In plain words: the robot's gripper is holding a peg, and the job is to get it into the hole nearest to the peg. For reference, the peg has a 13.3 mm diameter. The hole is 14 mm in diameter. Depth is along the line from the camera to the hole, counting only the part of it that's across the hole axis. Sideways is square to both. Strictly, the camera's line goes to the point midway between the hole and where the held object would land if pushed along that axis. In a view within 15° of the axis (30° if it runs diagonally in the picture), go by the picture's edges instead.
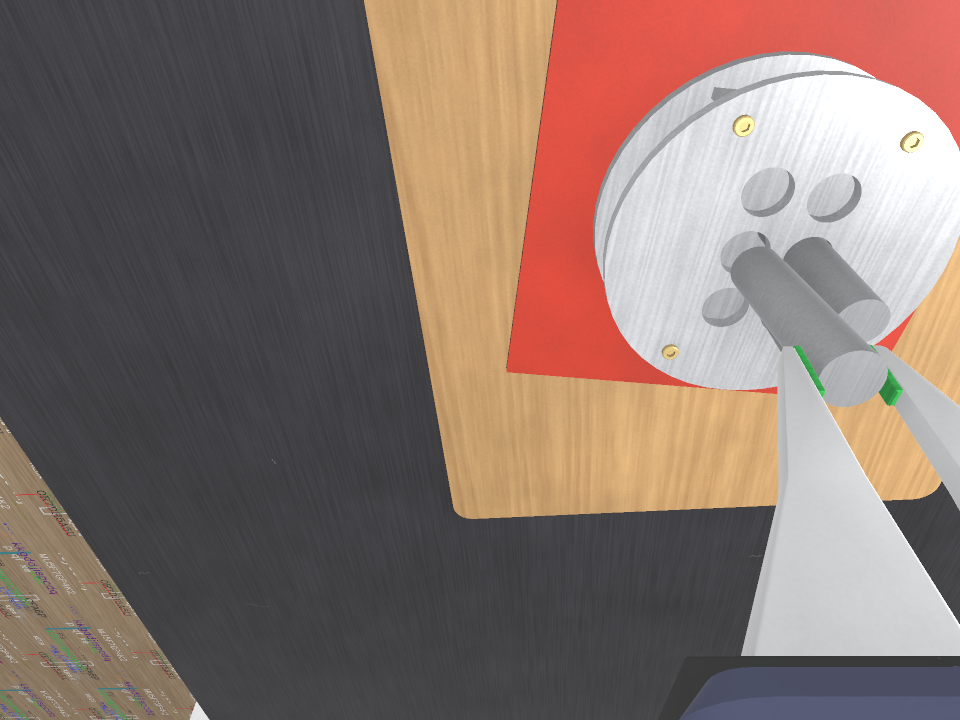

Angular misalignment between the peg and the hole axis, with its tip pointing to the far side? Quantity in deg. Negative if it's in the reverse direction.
4.8
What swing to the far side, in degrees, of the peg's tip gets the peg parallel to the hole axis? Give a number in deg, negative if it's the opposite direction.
-4.8
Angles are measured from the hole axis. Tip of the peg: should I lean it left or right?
Right.
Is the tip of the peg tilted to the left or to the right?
The tip is tilted to the left.
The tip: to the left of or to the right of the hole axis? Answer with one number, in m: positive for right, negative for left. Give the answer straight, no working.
0.000
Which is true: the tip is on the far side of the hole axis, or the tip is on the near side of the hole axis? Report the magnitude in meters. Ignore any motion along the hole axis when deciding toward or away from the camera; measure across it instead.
0.000 m
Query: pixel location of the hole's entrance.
x=745, y=253
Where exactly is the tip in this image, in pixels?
x=755, y=269
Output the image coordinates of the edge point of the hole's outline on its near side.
x=733, y=236
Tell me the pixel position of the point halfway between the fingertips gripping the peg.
x=829, y=352
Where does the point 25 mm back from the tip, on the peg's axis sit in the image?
x=790, y=309
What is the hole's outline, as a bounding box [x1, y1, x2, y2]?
[720, 231, 770, 275]
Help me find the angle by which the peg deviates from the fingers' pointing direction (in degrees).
11.5 deg
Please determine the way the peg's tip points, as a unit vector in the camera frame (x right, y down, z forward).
[0.03, -0.51, 0.86]
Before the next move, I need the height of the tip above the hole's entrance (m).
0.009 m
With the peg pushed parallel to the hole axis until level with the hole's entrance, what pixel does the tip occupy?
x=744, y=254
